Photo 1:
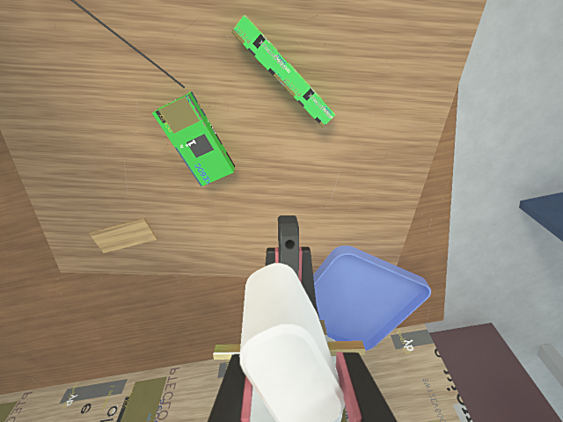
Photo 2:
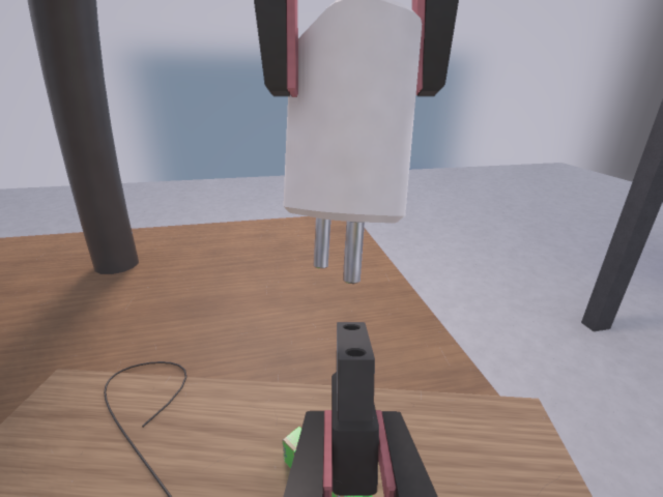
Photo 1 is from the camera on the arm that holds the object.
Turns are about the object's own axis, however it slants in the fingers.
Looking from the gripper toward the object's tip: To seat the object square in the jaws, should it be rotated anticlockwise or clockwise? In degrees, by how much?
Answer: 27 degrees clockwise

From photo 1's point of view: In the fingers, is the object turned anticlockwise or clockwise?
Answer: Anticlockwise

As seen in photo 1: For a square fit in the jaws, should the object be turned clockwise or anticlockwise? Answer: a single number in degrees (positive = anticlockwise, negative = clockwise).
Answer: -27
